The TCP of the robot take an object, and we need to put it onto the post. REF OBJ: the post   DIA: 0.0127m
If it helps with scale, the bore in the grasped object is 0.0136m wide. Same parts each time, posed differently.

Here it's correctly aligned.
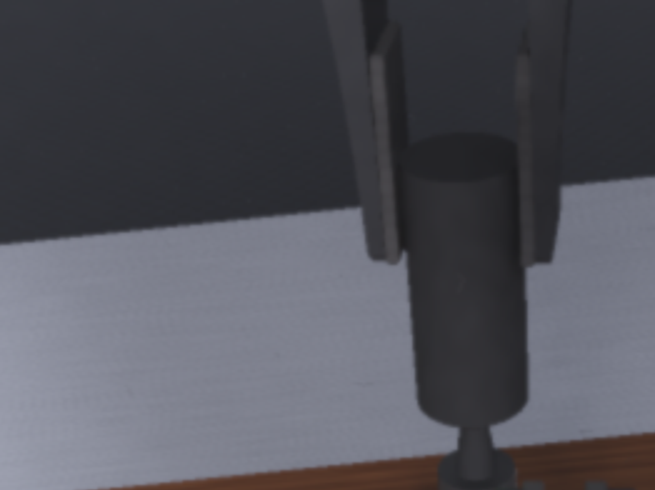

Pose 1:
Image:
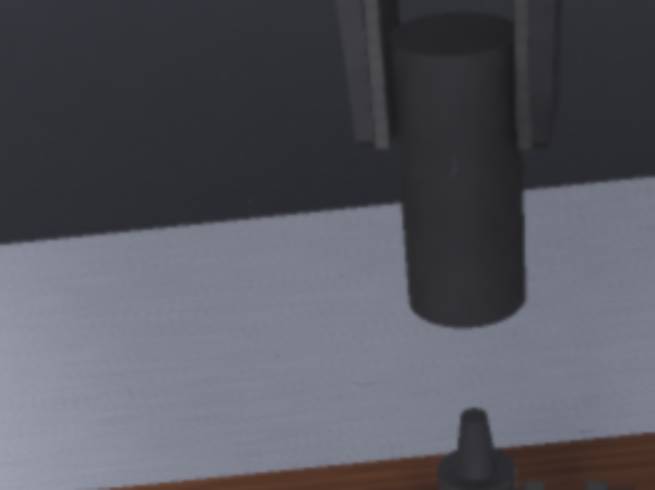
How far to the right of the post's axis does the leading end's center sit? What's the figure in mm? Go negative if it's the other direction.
-0.1

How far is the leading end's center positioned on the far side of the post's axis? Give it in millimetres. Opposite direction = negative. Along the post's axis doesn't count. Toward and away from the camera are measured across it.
-0.4

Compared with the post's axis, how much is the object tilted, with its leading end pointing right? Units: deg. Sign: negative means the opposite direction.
0.0

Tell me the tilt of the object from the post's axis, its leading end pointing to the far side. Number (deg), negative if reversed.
0.0

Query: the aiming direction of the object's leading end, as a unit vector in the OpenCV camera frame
[0.05, 0.83, 0.56]

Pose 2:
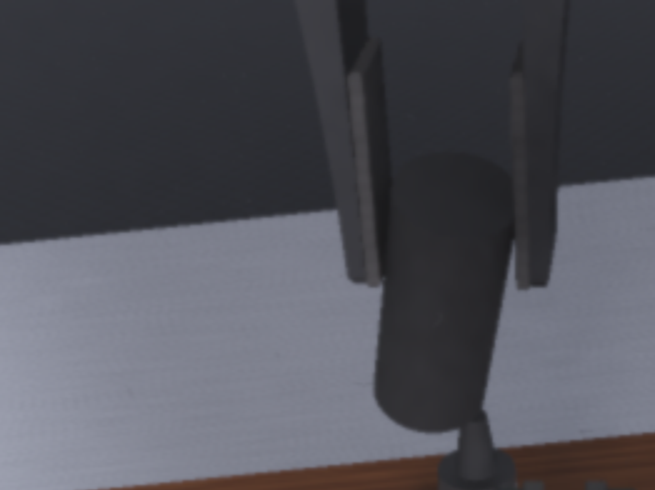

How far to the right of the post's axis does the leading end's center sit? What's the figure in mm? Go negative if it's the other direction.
-6.2

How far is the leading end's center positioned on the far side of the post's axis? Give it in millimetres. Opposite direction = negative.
0.6

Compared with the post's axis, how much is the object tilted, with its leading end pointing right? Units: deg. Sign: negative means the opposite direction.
-8.2

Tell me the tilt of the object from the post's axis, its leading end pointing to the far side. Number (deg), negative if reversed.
16.3

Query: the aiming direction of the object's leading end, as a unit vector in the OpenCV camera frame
[-0.10, 0.64, 0.76]

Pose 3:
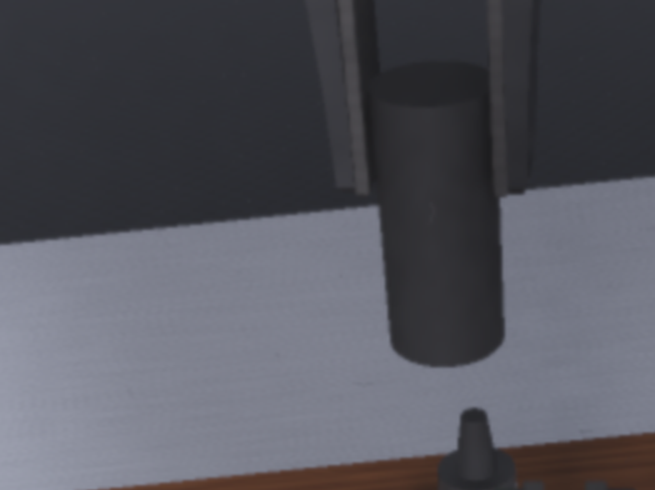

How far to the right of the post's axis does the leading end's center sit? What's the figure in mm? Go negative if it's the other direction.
-3.1

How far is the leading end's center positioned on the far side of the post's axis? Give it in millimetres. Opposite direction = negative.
0.5

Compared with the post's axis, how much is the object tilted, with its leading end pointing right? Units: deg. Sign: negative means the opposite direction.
0.0

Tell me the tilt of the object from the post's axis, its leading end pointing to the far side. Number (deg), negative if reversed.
0.0

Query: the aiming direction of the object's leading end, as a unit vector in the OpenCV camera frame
[0.05, 0.83, 0.56]
